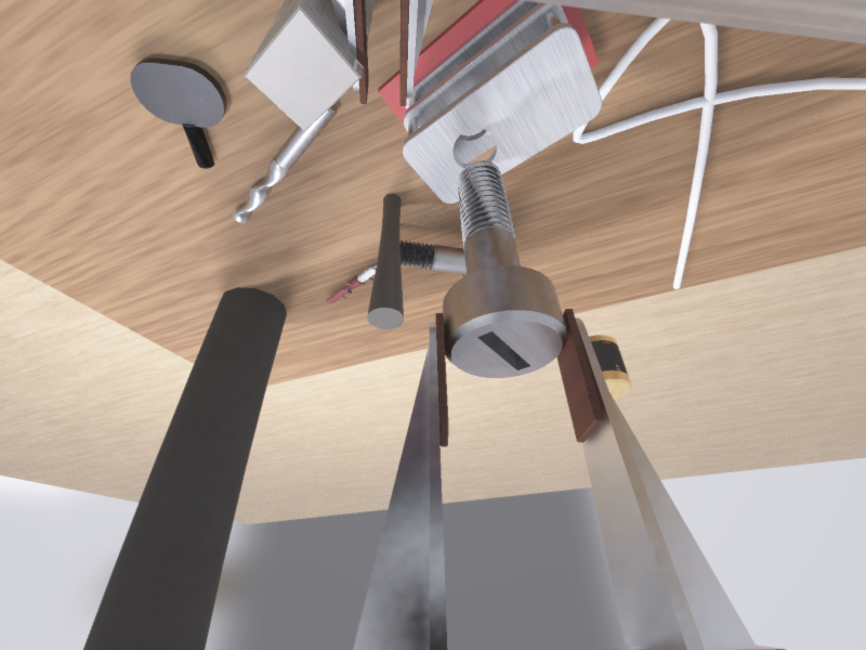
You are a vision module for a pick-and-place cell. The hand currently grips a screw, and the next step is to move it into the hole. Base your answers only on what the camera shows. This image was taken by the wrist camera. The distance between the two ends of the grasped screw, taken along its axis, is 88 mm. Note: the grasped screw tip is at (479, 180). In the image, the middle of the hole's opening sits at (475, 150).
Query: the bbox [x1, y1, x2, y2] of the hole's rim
[452, 128, 497, 170]

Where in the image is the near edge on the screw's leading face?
(476, 161)

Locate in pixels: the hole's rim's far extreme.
(477, 169)

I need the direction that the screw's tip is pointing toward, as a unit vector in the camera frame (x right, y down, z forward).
[-0.02, -0.82, 0.58]

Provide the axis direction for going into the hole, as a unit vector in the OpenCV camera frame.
[-0.02, -0.82, 0.58]

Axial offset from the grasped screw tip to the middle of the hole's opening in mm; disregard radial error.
23.4 mm

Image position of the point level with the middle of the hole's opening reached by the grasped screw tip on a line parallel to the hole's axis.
(475, 150)

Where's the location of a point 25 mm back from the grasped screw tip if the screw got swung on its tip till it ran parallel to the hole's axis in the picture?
(485, 217)

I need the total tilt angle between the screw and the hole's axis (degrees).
0
